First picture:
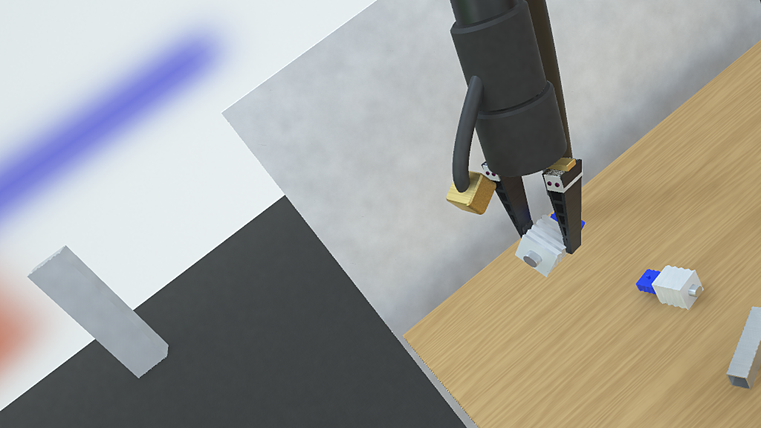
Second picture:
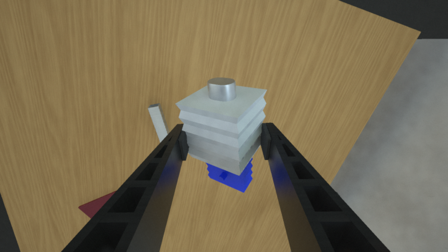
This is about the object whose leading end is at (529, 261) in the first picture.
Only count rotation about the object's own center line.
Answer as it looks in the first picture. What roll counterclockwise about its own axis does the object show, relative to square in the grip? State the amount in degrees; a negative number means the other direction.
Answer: -31
